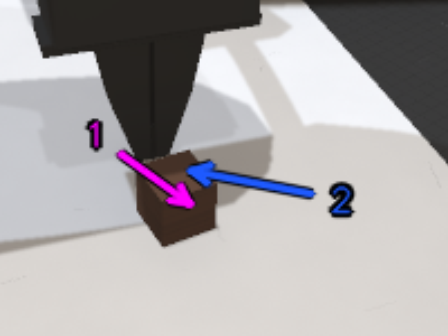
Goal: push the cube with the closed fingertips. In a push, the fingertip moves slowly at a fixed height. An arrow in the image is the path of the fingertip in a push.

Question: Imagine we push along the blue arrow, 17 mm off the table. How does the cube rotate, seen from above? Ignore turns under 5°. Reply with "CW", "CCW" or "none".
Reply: CCW
